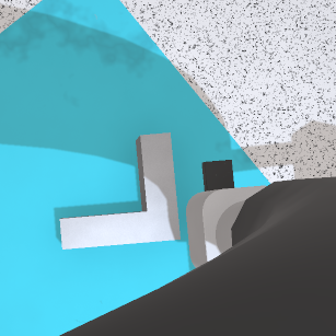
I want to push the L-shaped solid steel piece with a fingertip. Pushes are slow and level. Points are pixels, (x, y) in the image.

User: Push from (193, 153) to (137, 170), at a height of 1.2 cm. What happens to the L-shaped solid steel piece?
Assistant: It slides, and turns counterclockwise by about 20° (seen from above).
